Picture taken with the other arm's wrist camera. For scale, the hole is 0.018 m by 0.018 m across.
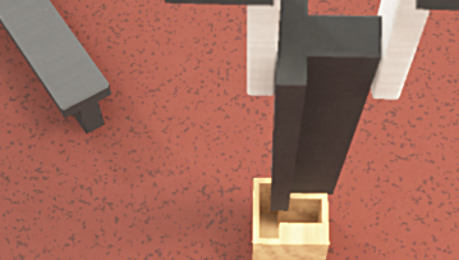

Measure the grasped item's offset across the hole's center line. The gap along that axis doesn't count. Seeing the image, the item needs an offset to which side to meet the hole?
The left

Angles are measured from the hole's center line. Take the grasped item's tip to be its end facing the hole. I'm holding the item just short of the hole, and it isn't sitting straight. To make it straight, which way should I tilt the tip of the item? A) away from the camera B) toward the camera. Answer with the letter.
B

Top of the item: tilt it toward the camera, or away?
Away

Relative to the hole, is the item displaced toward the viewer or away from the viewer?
Away from the viewer

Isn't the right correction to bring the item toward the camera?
Yes

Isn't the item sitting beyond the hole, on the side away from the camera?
Yes
